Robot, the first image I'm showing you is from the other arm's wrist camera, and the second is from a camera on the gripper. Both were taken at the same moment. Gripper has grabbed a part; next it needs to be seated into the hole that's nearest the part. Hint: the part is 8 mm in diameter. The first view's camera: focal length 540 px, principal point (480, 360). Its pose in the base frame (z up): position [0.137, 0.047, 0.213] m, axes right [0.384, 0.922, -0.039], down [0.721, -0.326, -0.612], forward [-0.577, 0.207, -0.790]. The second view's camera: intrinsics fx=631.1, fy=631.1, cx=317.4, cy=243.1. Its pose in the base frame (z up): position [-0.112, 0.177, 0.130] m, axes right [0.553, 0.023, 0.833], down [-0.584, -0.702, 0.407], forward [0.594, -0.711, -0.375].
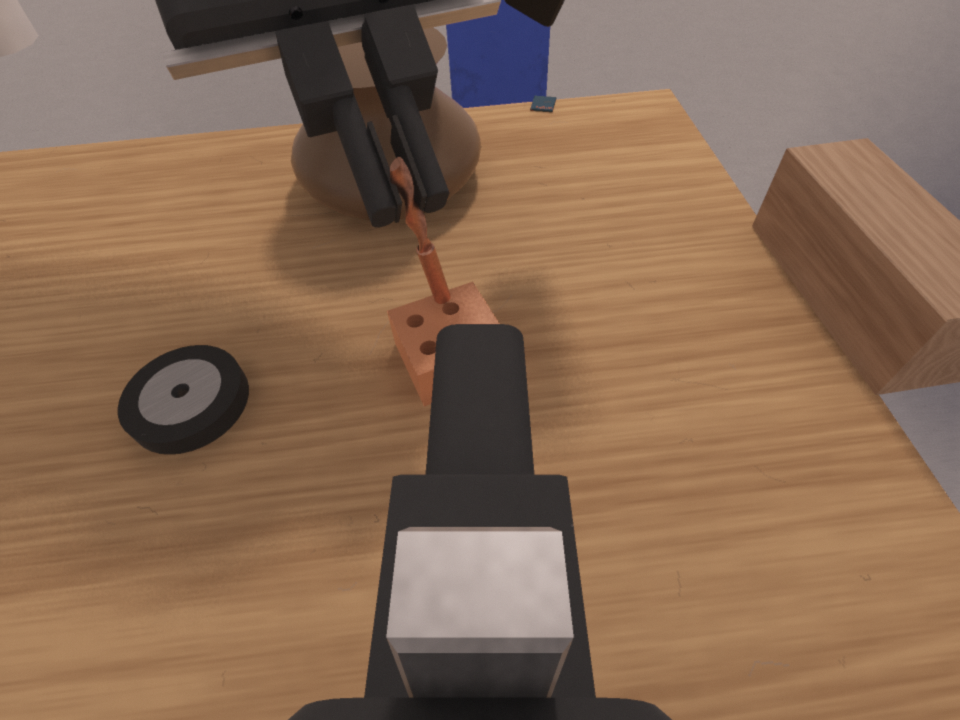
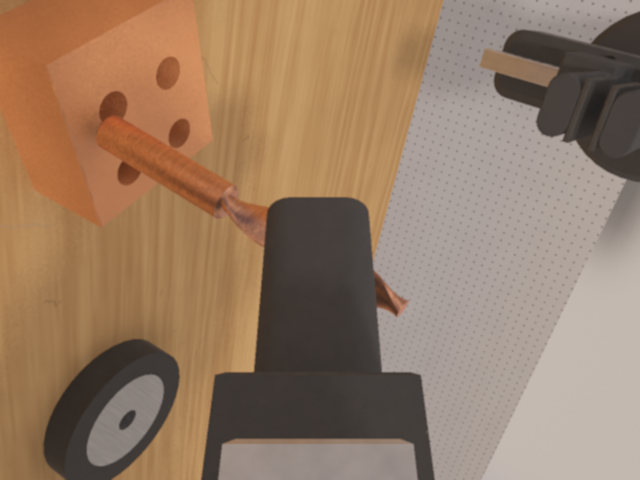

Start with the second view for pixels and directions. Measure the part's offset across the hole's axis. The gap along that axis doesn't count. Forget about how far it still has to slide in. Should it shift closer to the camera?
No
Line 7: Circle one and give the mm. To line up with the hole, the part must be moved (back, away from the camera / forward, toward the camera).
Back, away from the camera, 2.1 mm
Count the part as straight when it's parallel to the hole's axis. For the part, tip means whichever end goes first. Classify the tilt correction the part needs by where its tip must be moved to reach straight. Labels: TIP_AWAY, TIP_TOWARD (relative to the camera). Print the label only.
TIP_AWAY
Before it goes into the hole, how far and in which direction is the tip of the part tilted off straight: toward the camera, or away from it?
7° toward the camera
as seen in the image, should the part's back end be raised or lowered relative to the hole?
it should be raised.
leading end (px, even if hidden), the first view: (442, 298)
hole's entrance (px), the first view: (450, 308)
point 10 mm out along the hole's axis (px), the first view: (448, 293)
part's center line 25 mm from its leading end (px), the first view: (430, 262)
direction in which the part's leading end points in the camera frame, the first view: [0.17, 0.55, 0.82]
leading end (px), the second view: (107, 130)
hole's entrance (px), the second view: (113, 108)
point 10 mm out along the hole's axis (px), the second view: (145, 123)
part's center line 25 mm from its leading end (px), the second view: (194, 183)
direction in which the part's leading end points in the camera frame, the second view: [-0.83, -0.50, 0.26]
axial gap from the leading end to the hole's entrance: 0.0028 m
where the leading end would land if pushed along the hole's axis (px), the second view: (98, 126)
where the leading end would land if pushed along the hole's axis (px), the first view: (443, 302)
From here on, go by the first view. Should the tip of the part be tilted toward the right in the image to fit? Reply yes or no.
no
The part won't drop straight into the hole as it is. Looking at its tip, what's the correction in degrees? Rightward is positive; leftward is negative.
-8°
